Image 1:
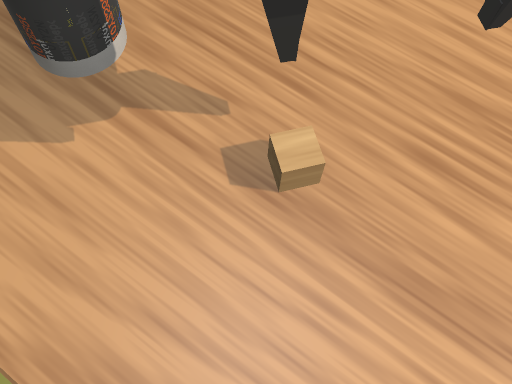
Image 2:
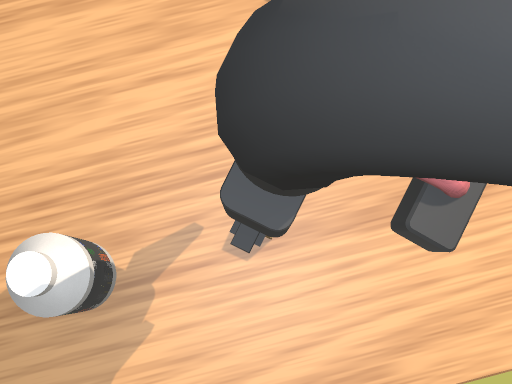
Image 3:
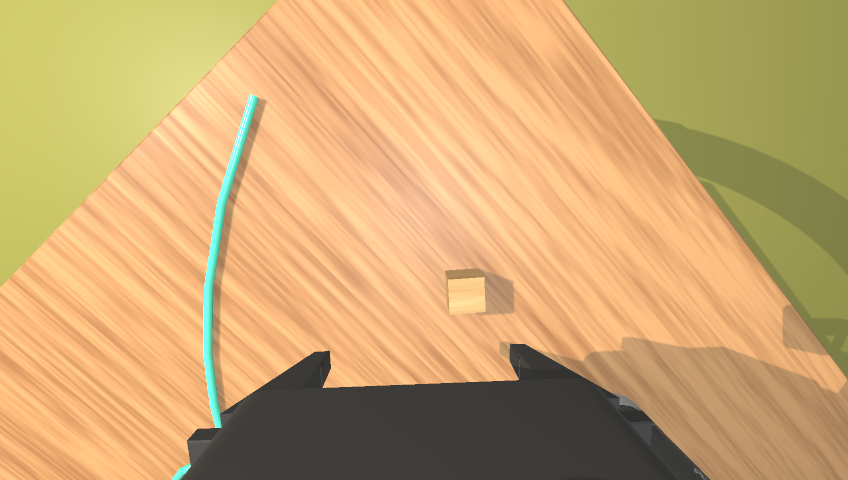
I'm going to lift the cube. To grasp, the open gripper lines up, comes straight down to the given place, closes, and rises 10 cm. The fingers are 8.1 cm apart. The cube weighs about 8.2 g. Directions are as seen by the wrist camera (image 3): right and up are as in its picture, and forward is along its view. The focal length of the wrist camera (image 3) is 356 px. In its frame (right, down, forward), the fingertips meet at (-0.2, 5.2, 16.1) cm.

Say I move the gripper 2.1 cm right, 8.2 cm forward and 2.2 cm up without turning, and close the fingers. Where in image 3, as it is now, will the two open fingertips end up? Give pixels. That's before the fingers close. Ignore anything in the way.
(392, 285) and (510, 281)

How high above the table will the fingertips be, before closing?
1.3 cm

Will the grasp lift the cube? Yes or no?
Yes

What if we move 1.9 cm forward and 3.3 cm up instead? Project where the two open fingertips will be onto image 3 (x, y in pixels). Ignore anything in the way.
(340, 281) and (500, 275)

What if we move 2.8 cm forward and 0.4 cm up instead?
(344, 333) and (497, 328)
